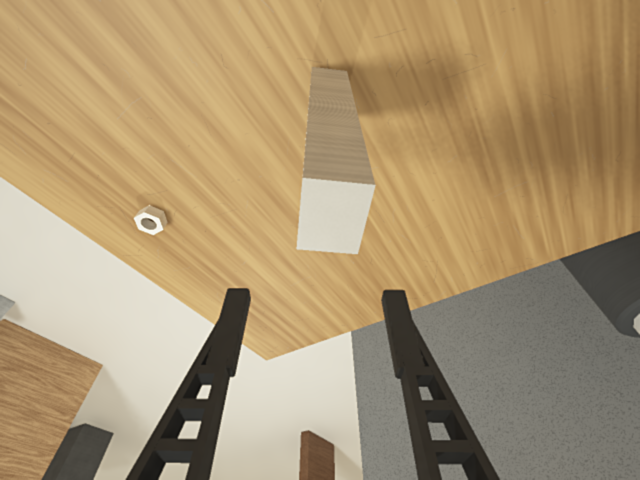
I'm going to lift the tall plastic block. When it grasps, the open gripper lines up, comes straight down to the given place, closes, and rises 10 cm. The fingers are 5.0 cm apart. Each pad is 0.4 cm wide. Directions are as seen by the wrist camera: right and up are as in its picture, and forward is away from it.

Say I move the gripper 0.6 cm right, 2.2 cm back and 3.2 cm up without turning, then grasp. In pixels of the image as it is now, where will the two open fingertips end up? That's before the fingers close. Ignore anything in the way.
[254, 202] and [414, 204]

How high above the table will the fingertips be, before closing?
12.6 cm

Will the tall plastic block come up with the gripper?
Yes.

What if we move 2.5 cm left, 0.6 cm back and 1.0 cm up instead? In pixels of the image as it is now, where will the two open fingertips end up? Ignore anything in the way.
[178, 268] and [317, 269]

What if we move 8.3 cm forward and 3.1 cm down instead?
[278, 320] and [356, 321]

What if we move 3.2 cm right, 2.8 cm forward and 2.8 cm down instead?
[331, 342] and [438, 343]

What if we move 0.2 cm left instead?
[246, 293] and [377, 294]
